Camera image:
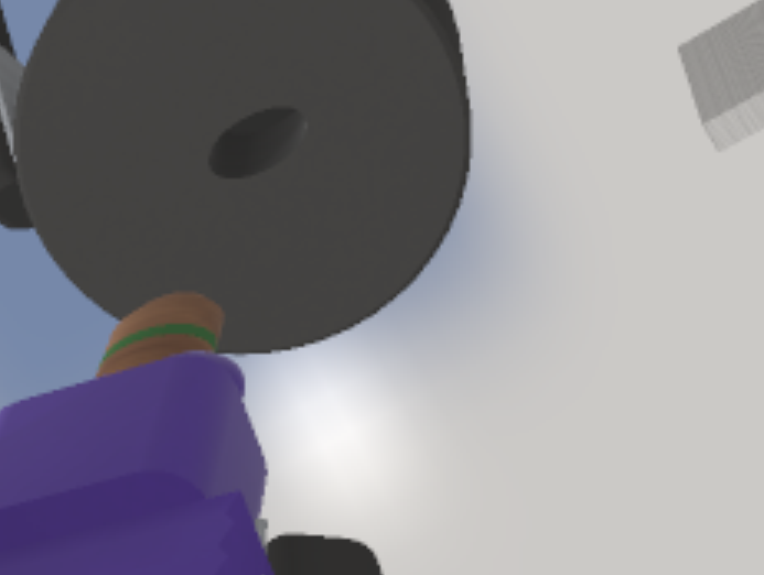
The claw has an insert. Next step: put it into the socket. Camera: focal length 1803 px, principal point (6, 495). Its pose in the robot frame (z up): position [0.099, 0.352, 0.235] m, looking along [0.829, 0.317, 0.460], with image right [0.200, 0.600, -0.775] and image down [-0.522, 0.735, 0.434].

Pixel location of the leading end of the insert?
(172, 312)
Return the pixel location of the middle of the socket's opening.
(257, 143)
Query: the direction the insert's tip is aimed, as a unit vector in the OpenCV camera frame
[0.21, -0.49, 0.85]
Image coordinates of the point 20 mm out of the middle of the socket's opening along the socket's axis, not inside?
(243, 232)
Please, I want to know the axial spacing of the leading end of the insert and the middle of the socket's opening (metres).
0.029 m
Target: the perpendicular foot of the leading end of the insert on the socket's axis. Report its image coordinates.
(235, 283)
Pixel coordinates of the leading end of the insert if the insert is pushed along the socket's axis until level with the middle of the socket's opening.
(203, 169)
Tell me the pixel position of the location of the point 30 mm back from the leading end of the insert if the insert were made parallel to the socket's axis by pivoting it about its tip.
(124, 528)
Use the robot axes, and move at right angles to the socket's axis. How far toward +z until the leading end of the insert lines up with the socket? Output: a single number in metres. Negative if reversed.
-0.005
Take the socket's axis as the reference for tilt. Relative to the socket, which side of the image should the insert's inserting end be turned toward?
Left
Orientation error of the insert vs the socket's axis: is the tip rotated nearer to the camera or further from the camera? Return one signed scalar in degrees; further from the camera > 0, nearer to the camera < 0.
+0.8
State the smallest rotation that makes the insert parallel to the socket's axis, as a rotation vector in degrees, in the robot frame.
[0, -1, -2]
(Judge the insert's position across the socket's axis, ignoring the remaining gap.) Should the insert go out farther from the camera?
No
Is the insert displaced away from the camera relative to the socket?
Yes
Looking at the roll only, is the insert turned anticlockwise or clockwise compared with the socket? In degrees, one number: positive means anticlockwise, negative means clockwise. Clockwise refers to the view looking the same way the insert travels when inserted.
-11.1
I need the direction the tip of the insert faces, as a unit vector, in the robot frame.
[1.00, 0.04, 0.02]
